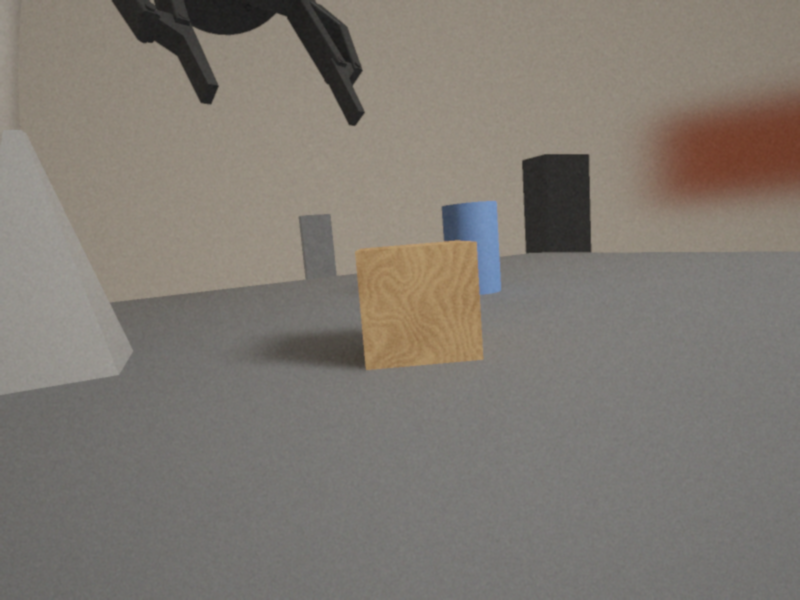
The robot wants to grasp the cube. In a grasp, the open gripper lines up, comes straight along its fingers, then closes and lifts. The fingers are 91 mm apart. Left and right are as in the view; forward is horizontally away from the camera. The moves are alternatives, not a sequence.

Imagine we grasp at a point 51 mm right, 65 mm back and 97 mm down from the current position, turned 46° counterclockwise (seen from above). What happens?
A finger hits the cube on the way in.

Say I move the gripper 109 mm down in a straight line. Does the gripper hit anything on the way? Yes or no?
No

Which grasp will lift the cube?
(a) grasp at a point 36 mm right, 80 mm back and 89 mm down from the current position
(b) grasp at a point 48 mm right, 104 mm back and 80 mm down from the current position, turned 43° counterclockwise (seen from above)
(b)
